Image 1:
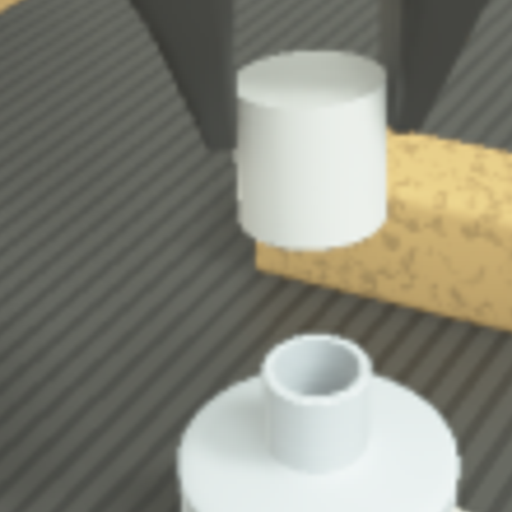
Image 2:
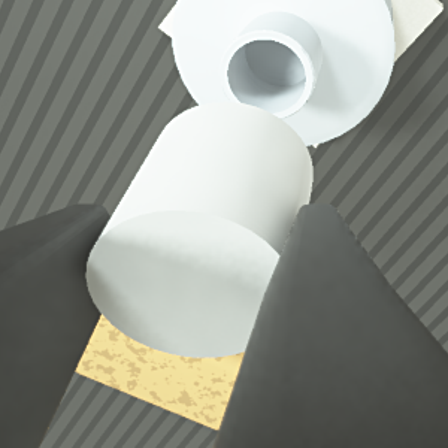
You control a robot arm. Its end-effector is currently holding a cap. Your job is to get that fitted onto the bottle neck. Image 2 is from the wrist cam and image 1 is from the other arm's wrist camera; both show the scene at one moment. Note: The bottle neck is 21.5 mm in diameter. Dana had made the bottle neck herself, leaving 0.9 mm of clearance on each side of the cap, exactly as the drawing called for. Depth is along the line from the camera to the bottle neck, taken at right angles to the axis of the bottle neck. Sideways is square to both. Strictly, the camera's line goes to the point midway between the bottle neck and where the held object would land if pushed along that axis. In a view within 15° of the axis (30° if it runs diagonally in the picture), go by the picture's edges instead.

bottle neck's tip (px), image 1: (316, 367)
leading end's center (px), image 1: (312, 216)
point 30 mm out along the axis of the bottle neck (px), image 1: (317, 245)
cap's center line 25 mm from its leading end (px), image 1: (308, 92)
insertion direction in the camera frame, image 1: [0.07, 0.76, 0.65]
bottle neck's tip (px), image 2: (266, 77)
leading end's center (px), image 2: (234, 169)
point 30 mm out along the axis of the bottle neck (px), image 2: (235, 132)
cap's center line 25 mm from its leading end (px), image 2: (196, 275)
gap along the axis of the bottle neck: 33 mm
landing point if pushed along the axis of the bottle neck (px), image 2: (268, 102)
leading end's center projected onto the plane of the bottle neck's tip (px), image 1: (312, 348)

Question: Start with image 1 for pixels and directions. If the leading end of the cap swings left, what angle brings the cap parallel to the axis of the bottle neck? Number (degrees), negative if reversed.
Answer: 2

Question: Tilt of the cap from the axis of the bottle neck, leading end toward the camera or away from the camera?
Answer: toward

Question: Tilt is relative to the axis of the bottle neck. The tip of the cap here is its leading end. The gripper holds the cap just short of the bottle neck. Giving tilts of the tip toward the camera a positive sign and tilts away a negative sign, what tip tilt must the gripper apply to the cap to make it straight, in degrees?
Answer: -8°

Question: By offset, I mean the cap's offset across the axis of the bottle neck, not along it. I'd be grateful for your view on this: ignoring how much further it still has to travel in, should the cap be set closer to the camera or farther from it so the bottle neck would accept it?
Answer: closer

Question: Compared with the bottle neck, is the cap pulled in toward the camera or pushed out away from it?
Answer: Pushed out

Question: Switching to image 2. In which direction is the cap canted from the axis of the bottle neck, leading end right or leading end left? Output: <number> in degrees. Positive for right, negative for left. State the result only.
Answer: -4

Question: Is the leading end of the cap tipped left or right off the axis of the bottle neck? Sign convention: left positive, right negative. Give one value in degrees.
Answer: 4
